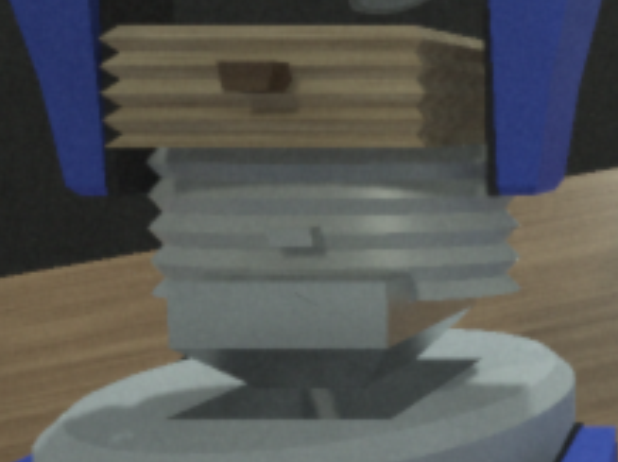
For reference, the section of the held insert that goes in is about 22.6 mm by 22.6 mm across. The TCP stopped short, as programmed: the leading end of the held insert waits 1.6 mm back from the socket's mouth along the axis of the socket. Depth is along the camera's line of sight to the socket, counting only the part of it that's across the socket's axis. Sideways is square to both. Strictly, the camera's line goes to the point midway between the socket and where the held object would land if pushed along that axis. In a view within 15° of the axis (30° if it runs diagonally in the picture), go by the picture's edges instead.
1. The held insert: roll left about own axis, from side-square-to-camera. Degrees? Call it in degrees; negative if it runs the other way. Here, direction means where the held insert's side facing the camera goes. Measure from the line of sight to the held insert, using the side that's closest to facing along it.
+30

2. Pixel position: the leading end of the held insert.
(340, 372)

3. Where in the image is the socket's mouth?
(341, 385)

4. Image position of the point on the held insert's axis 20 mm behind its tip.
(335, 200)

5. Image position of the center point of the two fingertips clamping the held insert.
(326, 193)

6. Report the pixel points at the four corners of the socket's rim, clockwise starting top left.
(164, 419), (301, 359), (481, 359), (391, 419)

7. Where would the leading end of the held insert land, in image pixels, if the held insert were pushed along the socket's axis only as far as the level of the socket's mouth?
(341, 385)
